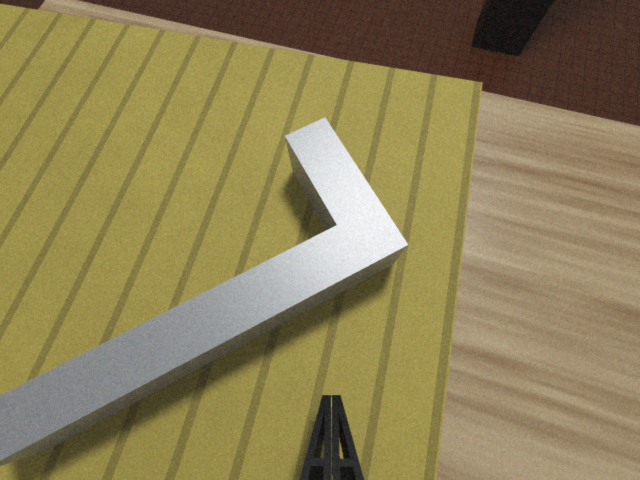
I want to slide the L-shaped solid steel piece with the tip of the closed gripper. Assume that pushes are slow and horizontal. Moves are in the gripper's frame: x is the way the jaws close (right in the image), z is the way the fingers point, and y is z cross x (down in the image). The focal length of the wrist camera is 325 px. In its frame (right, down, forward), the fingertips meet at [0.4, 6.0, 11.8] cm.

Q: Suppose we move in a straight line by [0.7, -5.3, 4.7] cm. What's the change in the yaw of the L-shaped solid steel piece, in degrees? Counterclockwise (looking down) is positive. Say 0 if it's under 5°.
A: 14

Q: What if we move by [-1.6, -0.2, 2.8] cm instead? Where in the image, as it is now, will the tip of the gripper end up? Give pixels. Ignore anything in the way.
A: [294, 347]
